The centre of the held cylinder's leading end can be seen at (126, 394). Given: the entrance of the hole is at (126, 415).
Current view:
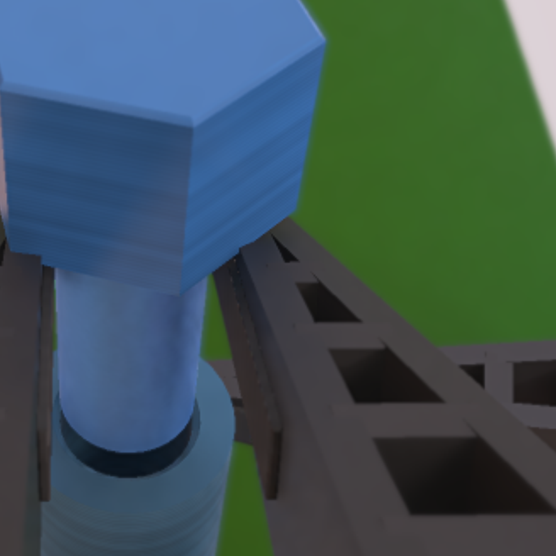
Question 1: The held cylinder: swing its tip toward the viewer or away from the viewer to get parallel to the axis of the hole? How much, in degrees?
0.0 degrees
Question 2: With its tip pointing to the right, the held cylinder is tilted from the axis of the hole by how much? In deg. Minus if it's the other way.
0.0
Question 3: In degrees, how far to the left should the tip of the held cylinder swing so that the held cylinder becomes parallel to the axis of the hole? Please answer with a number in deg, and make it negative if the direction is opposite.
0.0
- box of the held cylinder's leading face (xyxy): [59, 340, 194, 452]
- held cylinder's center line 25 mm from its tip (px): (131, 246)
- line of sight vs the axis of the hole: 34.2 degrees
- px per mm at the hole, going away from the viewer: 7.2
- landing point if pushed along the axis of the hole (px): (126, 415)
